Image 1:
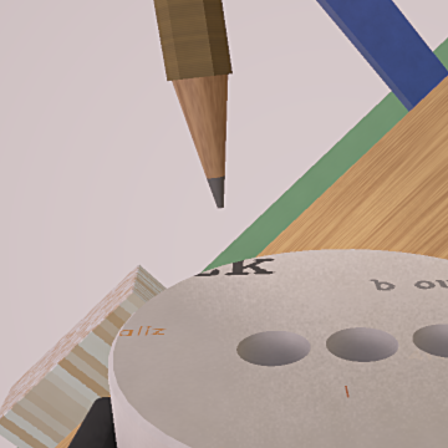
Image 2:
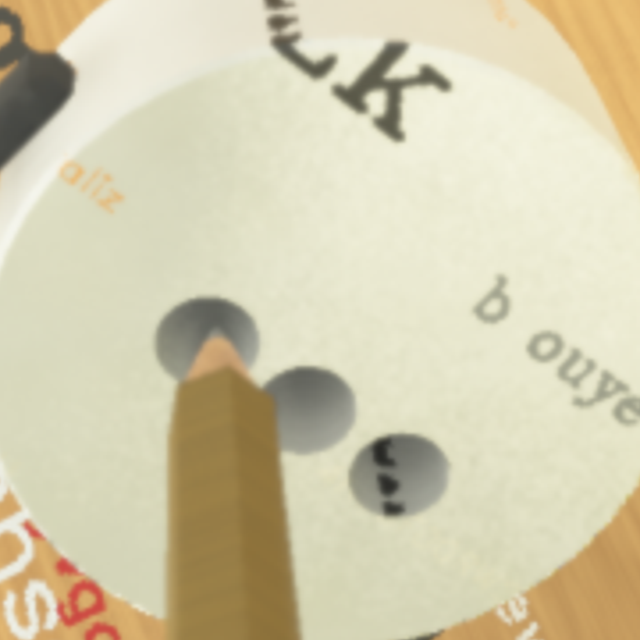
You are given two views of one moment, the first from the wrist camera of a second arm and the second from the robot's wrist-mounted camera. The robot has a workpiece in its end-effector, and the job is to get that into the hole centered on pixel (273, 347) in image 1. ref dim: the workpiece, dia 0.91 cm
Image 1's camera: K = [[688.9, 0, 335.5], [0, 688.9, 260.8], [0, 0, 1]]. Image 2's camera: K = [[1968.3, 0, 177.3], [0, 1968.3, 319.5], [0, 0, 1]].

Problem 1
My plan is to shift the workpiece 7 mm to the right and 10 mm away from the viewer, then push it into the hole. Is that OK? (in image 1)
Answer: No. That move goes the wrong way. Tilt the workpiece's rear end 5.8° to the right and 6.5° toward the viewer, pivoting on its leading end. Shift the workpiece 7 mm to the right and 10 mm toward the viewer. Then guide it straight in.

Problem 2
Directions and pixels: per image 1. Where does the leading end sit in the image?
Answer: (220, 207)

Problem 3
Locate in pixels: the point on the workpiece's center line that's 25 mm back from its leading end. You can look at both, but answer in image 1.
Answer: (192, 29)

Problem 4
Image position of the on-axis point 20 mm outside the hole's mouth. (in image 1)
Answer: (269, 215)

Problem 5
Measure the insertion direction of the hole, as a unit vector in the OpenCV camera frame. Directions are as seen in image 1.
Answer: [-0.01, 0.93, 0.36]

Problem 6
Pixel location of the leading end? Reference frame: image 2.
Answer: (216, 333)

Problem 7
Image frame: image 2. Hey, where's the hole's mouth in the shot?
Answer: (207, 343)

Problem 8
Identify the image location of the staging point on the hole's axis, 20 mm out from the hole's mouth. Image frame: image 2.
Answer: (213, 453)

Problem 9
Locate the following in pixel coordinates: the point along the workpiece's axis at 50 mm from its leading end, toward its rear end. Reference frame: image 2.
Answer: (230, 609)

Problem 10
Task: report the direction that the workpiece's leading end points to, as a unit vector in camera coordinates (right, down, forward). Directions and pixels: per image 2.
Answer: [0.00, -0.35, 0.94]

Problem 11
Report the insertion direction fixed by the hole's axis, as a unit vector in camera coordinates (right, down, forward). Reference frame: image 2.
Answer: [-0.01, -0.49, 0.87]

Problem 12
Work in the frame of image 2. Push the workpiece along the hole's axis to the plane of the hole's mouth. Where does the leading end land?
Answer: (210, 239)

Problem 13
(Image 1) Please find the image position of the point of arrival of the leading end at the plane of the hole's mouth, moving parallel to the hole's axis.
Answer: (227, 321)

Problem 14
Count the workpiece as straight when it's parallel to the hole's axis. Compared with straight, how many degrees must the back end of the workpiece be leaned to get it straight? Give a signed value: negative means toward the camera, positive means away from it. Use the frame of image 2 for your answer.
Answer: +8.7°
